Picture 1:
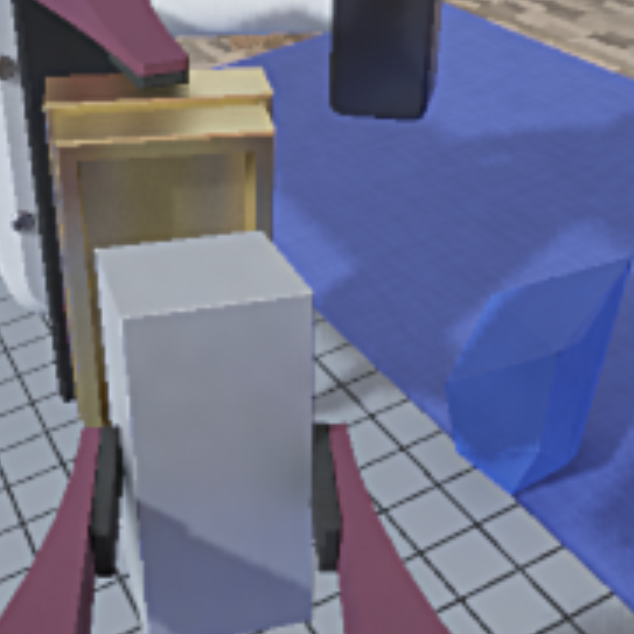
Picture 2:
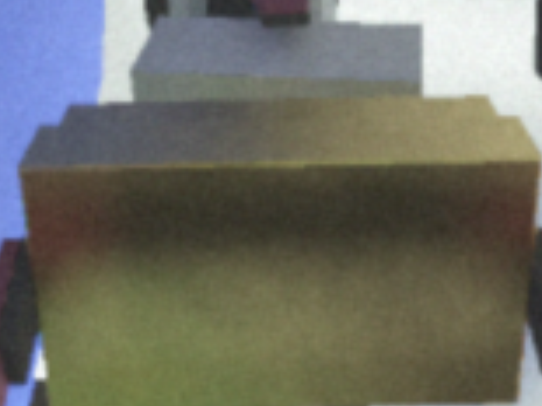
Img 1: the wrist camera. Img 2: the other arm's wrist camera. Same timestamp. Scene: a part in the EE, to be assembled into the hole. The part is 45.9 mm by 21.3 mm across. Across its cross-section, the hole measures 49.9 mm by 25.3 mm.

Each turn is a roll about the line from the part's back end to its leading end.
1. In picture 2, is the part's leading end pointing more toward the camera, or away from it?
Toward
